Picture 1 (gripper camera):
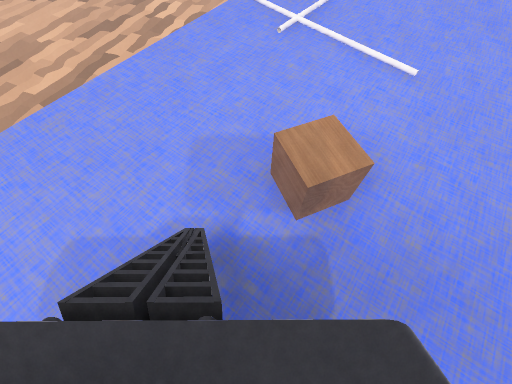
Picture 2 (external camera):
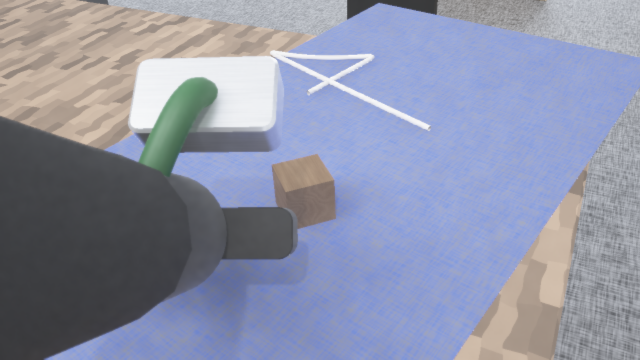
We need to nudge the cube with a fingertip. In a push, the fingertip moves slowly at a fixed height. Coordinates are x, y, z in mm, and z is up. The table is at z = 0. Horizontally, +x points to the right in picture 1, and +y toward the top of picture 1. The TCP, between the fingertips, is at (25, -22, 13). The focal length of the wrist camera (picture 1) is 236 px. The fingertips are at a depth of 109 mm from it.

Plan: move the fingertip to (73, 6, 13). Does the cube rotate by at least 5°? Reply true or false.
false
